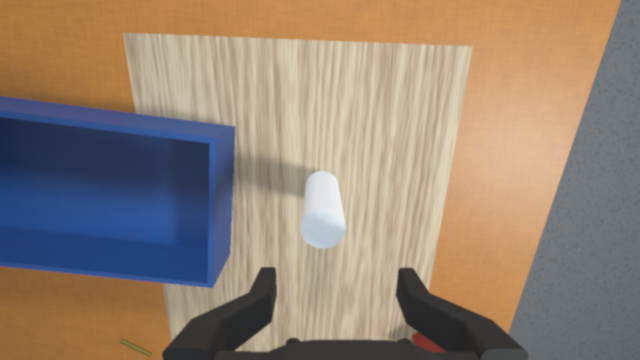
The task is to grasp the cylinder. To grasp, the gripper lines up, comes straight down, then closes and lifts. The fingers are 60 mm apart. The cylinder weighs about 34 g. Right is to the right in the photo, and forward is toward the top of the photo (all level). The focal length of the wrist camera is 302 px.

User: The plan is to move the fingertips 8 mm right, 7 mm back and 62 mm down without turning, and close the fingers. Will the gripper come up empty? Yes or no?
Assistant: Yes
